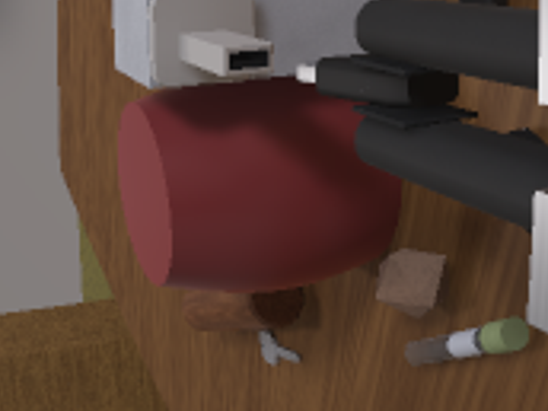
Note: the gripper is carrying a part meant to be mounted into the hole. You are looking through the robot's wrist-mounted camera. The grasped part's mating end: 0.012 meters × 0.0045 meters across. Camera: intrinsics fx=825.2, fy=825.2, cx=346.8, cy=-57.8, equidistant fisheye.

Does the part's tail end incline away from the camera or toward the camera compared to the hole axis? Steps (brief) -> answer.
Tip at (316, 70)
30 mm back along its center line: (387, 80)
If it were straight, that would be at (377, 87)
The difference has a component of 7.5 px away from the camera
At about 3.58 px/mm, that's 7.5 / 3.58 = 2.1 mm
Its tail end leans asin(2.1 / 30) = 4° that way, so its tip points toward the camera
So: Away
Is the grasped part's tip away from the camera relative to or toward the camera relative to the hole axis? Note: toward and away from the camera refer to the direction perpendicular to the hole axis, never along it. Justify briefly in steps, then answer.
Tip at (316, 70), hole at (249, 59)
Gap along the axis ≈ 28.9 mm
Pushed straight in, it lands at (270, 56)
Its miss has a component of 19.2 px away from the camera
Scale that way ≈ 3.11 px/mm
Offset = 19.2 / 3.11 = 6.2 mm
So: Away
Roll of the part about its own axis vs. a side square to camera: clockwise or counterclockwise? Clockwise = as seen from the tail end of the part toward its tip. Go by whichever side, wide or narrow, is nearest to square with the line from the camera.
Counterclockwise
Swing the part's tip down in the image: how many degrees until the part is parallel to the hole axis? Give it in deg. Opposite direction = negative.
-4
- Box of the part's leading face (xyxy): [296, 60, 335, 80]
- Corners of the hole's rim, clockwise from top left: (228, 52), (268, 49), (269, 66), (229, 70)
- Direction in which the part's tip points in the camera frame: [-0.58, 0.05, 0.82]
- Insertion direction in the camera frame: [-0.50, 0.00, 0.86]
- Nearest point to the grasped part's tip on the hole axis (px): (293, 73)
